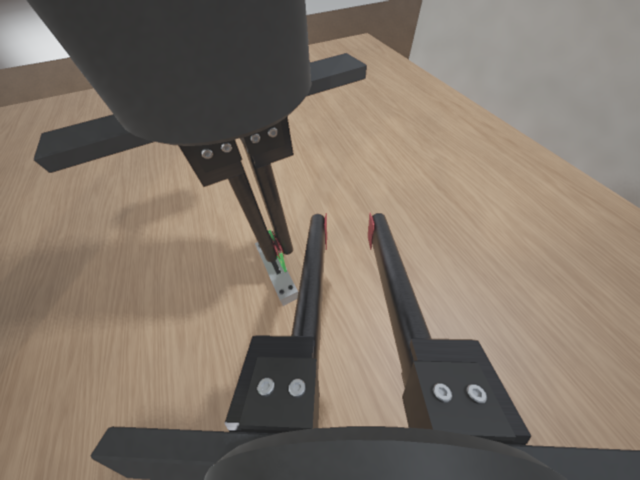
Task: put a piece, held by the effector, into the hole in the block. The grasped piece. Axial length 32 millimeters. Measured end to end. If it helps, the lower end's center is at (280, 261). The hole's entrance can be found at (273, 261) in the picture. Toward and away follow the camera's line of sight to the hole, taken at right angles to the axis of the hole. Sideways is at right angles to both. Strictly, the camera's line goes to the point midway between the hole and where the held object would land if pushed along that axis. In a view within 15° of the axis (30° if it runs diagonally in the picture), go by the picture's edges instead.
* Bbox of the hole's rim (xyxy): [266, 249, 281, 275]
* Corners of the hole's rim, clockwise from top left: (266, 251), (270, 249), (281, 272), (276, 275)
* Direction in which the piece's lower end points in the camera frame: [-0.01, 0.54, 0.84]
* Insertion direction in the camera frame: [0.04, 0.55, 0.84]
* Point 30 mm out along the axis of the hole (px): (265, 243)
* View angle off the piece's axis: 29°
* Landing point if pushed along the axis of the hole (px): (280, 261)
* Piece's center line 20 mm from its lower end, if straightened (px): (276, 249)
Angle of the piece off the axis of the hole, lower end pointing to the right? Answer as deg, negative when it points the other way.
-2
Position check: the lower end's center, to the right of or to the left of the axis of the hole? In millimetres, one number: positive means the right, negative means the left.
5.8
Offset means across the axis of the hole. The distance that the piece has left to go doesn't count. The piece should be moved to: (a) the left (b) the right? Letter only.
a
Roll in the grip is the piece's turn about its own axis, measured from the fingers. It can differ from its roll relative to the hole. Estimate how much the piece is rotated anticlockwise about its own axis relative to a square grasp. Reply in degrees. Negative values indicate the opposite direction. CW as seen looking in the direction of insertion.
0
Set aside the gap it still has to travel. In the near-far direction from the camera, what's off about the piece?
It's too near the camera.
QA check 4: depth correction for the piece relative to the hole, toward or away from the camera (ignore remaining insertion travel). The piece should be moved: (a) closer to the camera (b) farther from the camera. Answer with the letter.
b
